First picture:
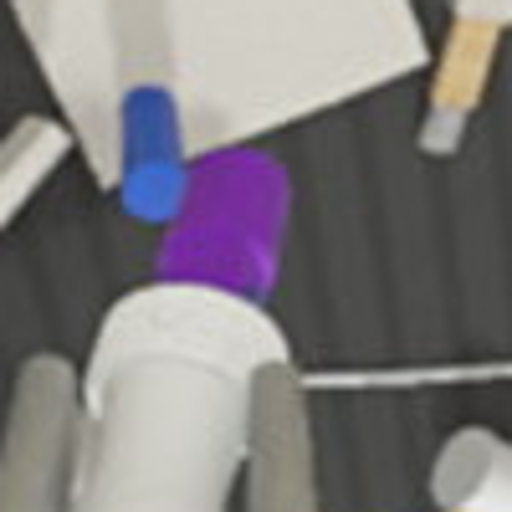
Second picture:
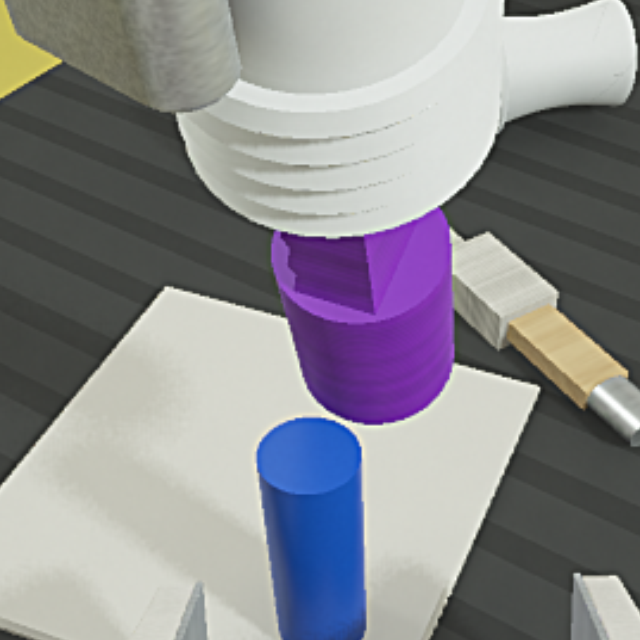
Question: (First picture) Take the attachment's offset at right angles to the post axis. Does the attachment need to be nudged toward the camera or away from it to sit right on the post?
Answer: Away from it
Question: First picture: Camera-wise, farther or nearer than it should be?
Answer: Nearer
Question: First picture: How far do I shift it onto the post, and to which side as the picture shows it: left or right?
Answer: 14.1 mm to the left
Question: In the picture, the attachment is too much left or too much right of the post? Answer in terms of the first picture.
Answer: Too much right
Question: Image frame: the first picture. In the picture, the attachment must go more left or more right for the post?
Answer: More left
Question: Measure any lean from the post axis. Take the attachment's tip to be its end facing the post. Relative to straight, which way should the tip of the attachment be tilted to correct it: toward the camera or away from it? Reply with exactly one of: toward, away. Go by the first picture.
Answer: away
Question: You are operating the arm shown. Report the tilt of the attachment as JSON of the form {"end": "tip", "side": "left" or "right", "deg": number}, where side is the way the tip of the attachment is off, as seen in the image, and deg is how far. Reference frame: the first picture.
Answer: {"end": "tip", "side": "right", "deg": 16}
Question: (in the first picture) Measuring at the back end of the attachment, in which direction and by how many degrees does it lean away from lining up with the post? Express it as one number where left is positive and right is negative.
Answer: +16°
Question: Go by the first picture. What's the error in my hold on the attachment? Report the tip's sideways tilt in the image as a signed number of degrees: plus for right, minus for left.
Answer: 16°
